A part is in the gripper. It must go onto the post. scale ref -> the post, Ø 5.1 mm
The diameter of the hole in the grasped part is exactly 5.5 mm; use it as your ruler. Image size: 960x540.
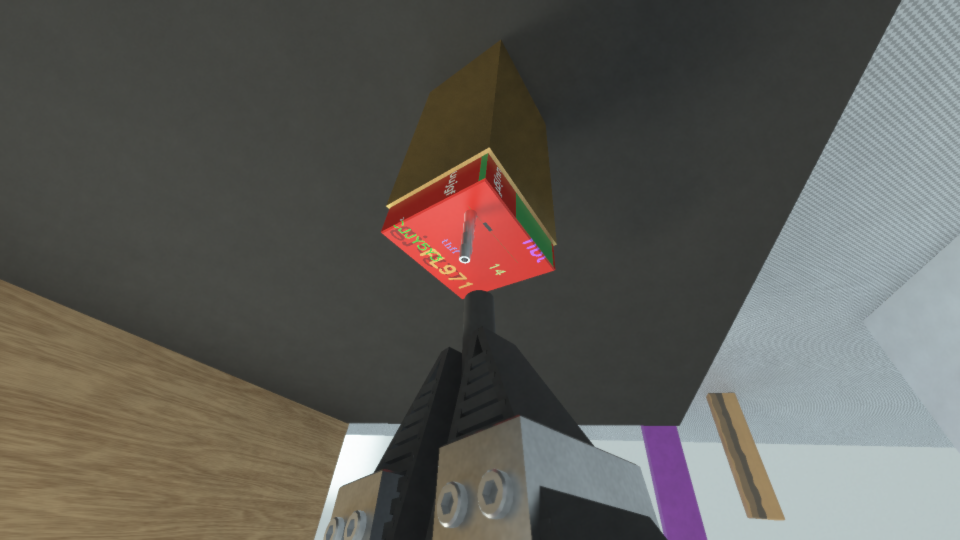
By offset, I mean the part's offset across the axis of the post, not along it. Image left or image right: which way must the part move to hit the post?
Image left
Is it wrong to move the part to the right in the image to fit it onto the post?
Yes
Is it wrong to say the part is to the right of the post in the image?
No
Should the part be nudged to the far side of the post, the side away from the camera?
Yes
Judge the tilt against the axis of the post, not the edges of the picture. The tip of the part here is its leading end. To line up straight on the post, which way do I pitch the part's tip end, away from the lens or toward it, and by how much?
Toward the lens, 9°
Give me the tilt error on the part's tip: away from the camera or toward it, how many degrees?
Away from the camera, 9°
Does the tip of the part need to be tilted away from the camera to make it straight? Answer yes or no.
no
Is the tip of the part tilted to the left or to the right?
The tip is tilted to the left.
